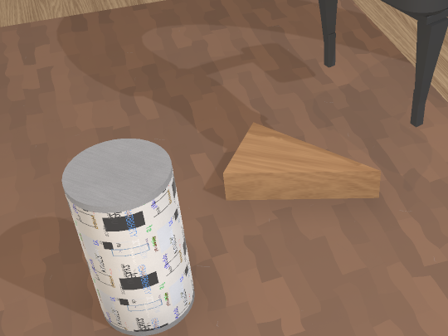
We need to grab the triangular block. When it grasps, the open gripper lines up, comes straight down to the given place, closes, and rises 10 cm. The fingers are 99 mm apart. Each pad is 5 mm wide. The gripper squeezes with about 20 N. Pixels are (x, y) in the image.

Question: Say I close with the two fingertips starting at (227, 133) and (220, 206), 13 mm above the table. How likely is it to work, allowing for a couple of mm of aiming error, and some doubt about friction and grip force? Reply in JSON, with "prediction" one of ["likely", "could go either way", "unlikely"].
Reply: {"prediction": "unlikely"}
